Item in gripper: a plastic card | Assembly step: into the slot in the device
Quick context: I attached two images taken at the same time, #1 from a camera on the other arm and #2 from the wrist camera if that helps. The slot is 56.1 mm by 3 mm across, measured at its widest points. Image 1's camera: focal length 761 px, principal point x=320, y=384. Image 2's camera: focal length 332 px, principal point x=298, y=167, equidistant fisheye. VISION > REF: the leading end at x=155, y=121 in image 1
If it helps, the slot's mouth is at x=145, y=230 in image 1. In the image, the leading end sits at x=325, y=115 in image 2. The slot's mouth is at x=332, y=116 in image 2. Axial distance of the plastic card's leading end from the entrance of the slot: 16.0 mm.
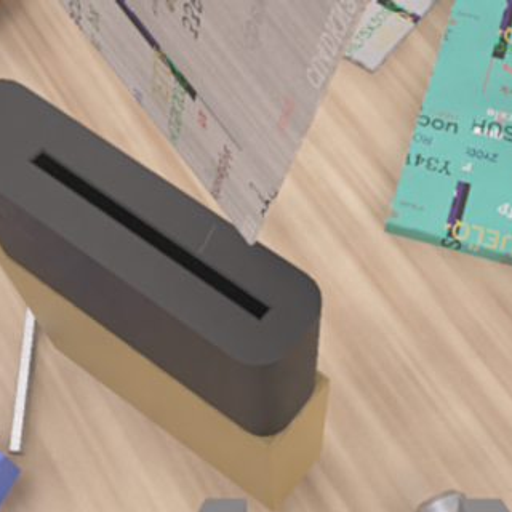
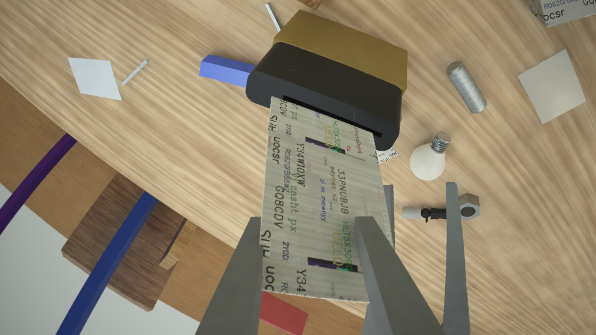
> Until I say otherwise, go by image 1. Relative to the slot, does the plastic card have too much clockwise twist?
Yes.
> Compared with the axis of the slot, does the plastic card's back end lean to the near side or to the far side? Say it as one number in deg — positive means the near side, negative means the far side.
+14.3
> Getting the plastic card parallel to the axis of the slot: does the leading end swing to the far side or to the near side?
near side
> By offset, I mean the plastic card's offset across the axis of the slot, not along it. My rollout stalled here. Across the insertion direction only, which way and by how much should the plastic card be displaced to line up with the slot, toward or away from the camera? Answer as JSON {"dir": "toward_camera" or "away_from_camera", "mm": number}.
{"dir": "toward_camera", "mm": 10}
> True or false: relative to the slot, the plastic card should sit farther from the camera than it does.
False
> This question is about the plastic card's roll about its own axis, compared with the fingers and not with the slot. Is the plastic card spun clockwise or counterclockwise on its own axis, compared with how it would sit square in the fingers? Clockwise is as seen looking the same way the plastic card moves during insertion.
clockwise
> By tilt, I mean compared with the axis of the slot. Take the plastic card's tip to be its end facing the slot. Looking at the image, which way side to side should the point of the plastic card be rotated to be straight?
Right
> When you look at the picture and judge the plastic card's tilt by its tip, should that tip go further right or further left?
The tip should go further right.
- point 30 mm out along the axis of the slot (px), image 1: x=110, y=115
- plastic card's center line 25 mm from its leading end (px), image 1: x=164, y=29
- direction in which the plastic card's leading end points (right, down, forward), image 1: [-0.26, 0.19, 0.95]
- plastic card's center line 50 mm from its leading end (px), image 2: x=332, y=206
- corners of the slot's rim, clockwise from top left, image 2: x=283, y=95, x=382, y=134, x=380, y=138, x=282, y=100
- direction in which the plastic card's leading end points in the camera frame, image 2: [0.00, -0.78, 0.63]
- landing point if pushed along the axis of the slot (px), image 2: x=331, y=97
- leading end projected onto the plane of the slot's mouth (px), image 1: x=168, y=180
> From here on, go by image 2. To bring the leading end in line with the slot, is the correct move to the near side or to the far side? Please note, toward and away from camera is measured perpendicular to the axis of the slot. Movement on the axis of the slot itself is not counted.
far side
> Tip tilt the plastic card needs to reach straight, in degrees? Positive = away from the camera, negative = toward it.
+1.7°
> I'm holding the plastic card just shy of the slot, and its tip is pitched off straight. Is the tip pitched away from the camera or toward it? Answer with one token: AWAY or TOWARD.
TOWARD
